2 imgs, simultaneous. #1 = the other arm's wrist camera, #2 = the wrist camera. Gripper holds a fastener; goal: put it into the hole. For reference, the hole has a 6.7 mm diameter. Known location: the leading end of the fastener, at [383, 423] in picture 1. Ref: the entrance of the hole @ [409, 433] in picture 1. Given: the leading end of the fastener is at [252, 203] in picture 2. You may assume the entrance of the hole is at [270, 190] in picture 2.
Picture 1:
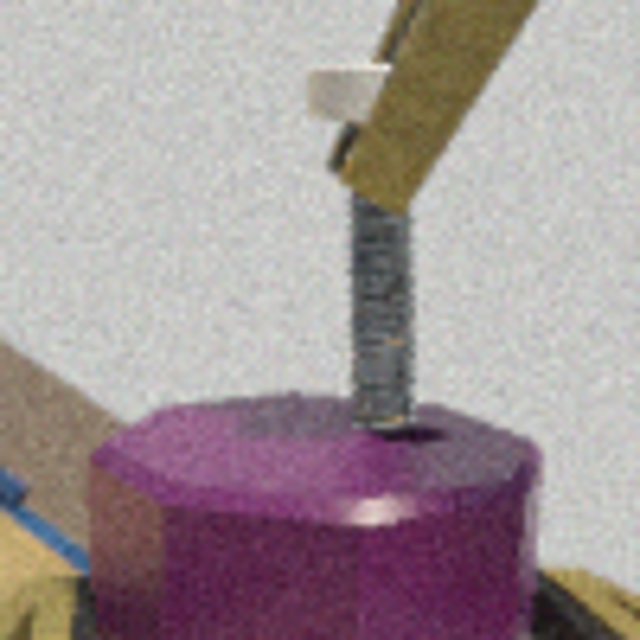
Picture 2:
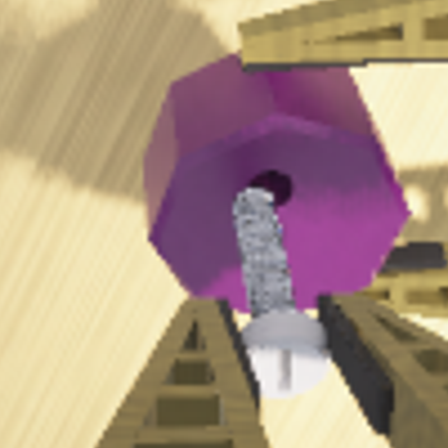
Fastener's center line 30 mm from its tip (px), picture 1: [375, 74]
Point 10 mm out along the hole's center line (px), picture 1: [413, 317]
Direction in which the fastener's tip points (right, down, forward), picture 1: [0.06, 0.93, 0.35]
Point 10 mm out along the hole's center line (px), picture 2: [280, 235]
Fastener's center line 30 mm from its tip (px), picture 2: [283, 365]
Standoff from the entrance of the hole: 0.3 mm
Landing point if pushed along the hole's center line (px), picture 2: [252, 202]
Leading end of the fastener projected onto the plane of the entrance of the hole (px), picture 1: [383, 426]
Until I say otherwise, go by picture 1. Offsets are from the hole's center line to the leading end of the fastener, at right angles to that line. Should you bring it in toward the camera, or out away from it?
In toward the camera
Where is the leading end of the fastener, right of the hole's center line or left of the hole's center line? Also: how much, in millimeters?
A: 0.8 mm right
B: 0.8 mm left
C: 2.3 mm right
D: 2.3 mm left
D
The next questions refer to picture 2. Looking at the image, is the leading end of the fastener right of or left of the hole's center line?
Left
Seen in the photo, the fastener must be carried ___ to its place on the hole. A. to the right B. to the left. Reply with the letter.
A
